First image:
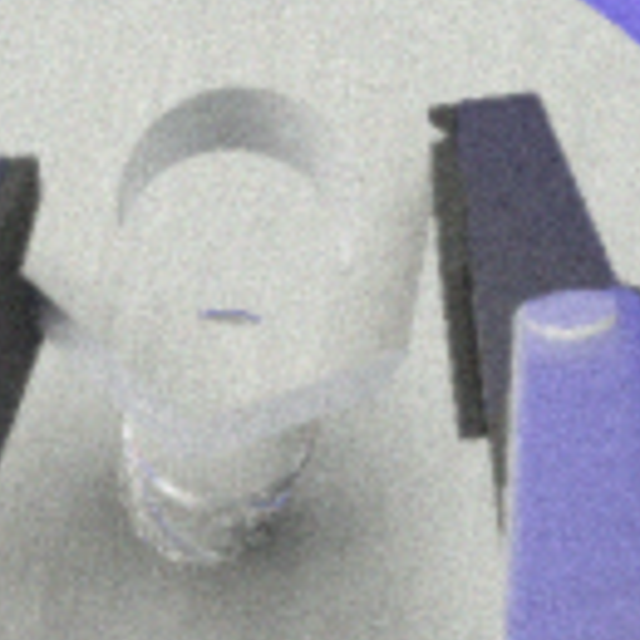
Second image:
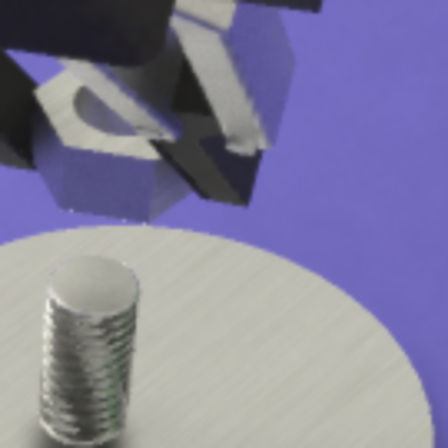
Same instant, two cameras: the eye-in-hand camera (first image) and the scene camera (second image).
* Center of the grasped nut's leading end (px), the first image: (229, 258)
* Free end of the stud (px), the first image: (222, 405)
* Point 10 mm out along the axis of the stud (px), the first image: (229, 377)
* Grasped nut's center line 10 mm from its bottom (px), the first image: (237, 217)
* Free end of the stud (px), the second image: (94, 283)
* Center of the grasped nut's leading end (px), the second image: (116, 169)
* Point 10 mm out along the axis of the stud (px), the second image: (98, 238)
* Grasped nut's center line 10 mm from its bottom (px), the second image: (121, 122)
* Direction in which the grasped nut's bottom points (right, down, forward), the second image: [-0.08, 0.76, 0.64]
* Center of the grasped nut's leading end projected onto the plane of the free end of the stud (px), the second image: (108, 261)
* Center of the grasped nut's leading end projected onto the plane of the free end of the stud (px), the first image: (216, 325)

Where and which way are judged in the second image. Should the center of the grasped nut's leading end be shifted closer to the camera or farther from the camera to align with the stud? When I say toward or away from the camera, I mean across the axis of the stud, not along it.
Closer

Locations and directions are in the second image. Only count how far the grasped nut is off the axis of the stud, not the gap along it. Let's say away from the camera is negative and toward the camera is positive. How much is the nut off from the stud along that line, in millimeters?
-6.0 mm

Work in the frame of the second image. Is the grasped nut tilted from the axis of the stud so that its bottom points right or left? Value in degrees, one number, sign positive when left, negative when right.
0

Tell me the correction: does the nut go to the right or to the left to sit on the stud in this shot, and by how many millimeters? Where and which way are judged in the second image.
To the left, 2.0 millimeters

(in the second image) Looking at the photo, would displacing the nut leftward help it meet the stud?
Yes
